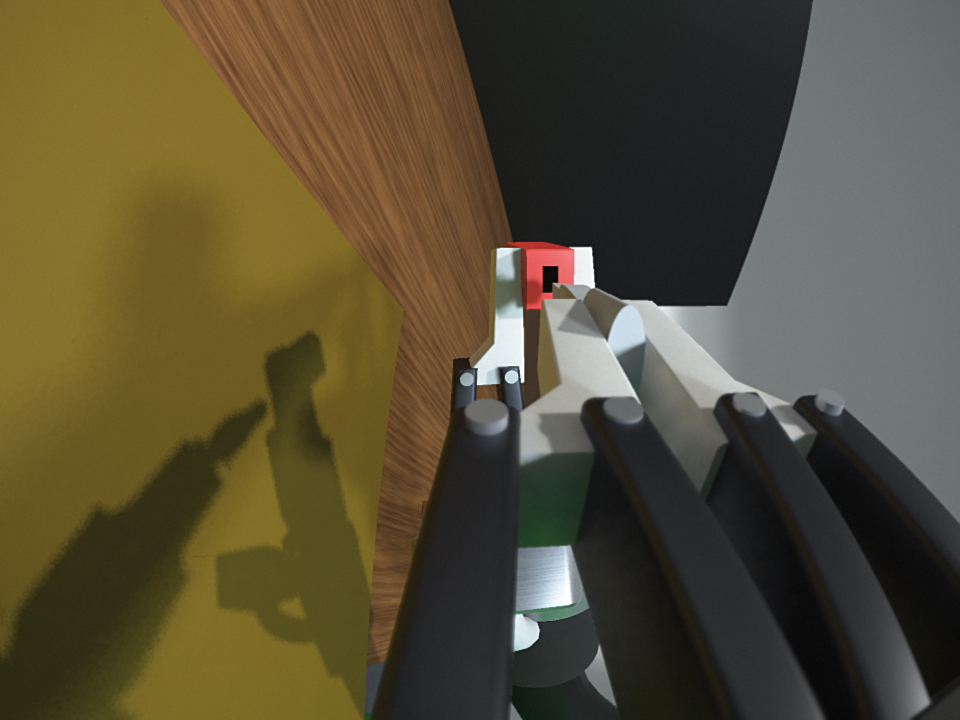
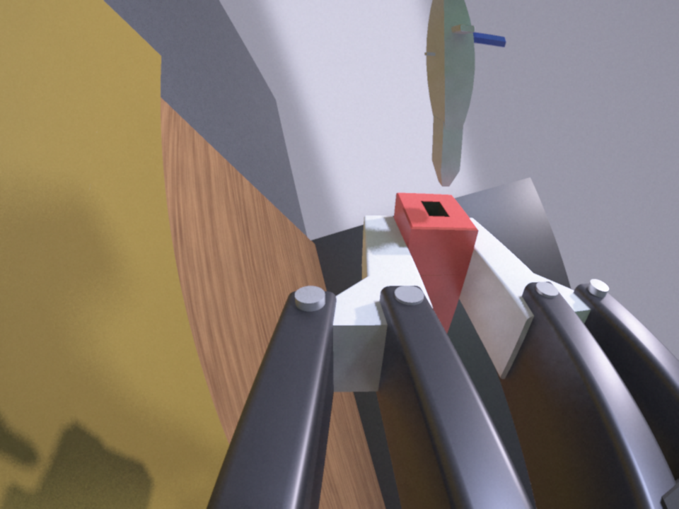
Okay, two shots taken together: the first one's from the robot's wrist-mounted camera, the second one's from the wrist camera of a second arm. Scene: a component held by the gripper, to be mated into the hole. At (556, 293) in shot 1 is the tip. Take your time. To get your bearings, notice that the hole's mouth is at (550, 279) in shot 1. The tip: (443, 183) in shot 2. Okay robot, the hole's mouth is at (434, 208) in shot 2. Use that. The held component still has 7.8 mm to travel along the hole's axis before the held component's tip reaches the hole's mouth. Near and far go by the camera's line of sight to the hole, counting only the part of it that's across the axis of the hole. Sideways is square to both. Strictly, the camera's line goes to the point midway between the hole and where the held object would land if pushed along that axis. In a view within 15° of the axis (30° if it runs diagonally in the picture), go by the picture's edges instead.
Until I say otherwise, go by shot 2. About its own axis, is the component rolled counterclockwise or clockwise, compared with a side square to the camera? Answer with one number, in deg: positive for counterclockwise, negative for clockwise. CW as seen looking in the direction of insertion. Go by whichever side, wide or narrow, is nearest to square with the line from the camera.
+18
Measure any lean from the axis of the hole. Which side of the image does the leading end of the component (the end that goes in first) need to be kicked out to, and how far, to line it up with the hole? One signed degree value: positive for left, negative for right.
4°
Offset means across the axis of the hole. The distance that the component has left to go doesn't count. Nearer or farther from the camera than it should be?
nearer
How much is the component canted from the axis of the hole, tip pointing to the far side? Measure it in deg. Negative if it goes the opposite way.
+2
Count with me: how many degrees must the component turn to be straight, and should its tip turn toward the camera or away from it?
2 degrees, toward the camera.
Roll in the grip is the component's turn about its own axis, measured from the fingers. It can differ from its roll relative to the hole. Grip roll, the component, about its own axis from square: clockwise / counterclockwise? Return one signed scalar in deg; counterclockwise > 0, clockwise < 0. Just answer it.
0
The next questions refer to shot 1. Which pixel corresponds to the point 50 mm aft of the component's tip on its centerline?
(601, 338)
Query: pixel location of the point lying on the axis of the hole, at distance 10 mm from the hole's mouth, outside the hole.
(558, 283)
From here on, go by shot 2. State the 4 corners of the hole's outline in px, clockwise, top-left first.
(420, 200), (439, 201), (450, 217), (429, 216)
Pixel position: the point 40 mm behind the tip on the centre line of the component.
(446, 2)
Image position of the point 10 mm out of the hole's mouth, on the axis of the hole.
(440, 170)
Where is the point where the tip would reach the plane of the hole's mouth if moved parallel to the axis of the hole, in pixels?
(438, 214)
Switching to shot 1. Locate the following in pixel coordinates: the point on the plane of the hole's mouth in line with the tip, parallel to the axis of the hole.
(550, 289)
